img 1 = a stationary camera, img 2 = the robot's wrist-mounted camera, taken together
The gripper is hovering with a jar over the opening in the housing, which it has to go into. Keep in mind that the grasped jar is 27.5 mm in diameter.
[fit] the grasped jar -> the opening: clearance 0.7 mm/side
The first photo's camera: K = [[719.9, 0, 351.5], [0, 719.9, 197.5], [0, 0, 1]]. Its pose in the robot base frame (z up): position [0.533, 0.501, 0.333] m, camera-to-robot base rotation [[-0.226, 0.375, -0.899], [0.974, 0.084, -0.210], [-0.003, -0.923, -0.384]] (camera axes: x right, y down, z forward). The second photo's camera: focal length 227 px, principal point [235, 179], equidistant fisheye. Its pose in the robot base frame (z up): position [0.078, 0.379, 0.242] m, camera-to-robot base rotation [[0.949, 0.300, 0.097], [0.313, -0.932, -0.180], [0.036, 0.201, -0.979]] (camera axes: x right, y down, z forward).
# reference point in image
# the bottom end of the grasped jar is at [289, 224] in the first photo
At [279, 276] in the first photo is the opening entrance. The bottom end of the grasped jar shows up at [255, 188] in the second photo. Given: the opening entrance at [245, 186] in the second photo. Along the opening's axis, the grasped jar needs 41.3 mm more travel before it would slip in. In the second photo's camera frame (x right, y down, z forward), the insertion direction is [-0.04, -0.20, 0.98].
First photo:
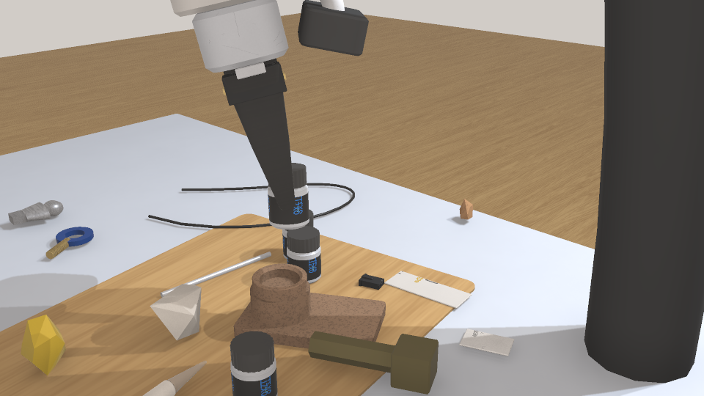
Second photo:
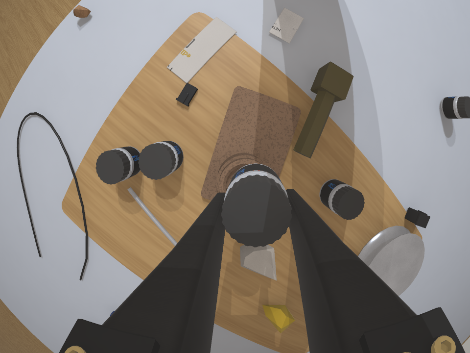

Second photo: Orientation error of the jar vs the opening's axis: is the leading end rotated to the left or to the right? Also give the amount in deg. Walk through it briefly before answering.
Leading end at [255, 188]
30 mm back along its center line: [256, 206]
If it were straight, that would be at [264, 205]
The difference has a component of 7.9 px to the left
At about 2.42 px/mm, that's 7.9 / 2.42 = 3.3 mm
Its rear end leans asin(3.3 / 30) = 6° that way, so its leading end points to the right
Answer: right, 6°

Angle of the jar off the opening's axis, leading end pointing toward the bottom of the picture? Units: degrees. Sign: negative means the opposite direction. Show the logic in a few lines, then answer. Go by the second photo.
Leading end at [255, 188]
30 mm back along its center line: [256, 206]
If it were straight, that would be at [264, 205]
The difference has a component of 0.6 px toward the bottom of the picture
At about 2.32 px/mm, that's 0.6 / 2.32 = 0.3 mm
Its rear end leans asin(0.3 / 30) = 1° that way, so its leading end points toward the top of the picture
Answer: -1

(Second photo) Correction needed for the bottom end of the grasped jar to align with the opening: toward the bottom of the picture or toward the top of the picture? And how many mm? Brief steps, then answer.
Leading end at [255, 188], opening at [245, 186]
Gap along the axis ≈ 41.3 mm
Pushed straight in, it lands at [248, 174]
Its miss has a component of 11.7 px toward the top of the picture
Scale that way ≈ 1.37 px/mm
Offset = 11.7 / 1.37 = 8.5 mm
Answer: down, 8.5 mm

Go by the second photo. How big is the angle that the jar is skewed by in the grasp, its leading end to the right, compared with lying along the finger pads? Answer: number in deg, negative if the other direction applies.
0
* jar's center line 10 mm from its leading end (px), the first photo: [288, 210]
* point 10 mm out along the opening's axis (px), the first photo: [279, 263]
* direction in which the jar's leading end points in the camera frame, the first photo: [0.02, 0.96, 0.28]
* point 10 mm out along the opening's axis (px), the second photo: [246, 189]
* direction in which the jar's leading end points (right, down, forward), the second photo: [0.07, -0.21, 0.98]
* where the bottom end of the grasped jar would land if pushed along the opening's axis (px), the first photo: [291, 276]

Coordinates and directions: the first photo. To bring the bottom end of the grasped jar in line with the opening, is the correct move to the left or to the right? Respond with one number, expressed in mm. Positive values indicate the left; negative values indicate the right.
8.5

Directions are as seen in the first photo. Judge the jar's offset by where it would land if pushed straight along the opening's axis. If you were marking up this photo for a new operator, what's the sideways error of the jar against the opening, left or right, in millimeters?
Right, 8.5 mm

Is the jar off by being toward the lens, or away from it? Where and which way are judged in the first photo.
Toward the lens, 2.0 mm.
